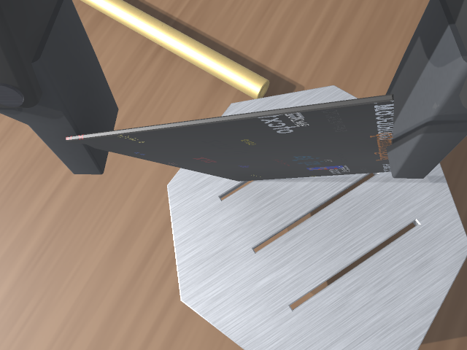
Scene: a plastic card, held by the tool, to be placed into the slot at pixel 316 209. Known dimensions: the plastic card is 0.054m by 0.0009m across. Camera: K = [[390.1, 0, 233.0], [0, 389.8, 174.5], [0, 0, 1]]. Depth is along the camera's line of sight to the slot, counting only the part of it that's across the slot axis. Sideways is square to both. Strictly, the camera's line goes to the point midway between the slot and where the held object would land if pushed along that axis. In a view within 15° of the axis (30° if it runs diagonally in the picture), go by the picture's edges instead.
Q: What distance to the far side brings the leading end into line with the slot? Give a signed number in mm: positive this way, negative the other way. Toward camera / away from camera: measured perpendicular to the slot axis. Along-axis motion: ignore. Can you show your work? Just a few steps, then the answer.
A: Leading end at (309,175), slot at (316,209)
Gap along the axis ≈ 8.7 mm
Pushed straight in, it lands at (306,183)
Its miss has a component of 19.5 px to the far side
Scale that way ≈ 2.56 px/mm
Offset = 19.5 / 2.56 = 7.6 mm
=> -7.6

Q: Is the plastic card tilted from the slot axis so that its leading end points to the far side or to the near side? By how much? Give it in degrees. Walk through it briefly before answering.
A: Leading end at (309,175)
50 mm back along its center line: (269,155)
If it were straight, that would be at (337,107)
The difference has a component of 65.2 px to the near side
At about 3.9 px/mm, that's 65.2 / 3.9 = 16.7 mm
Its top leans asin(16.7 / 50) = 20° that way, so its leading end points to the far side
=> far side, 20°

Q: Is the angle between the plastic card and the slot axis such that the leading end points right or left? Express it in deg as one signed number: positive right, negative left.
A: 11

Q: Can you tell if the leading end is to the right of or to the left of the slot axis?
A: left

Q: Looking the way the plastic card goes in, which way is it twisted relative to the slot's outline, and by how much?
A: Clockwise, 33°

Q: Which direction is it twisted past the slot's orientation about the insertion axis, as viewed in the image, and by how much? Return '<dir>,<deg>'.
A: clockwise,33
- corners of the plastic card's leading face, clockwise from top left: (242,178), (387,169), (387,172), (242,181)
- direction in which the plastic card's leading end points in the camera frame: [0.37, 0.10, 0.92]
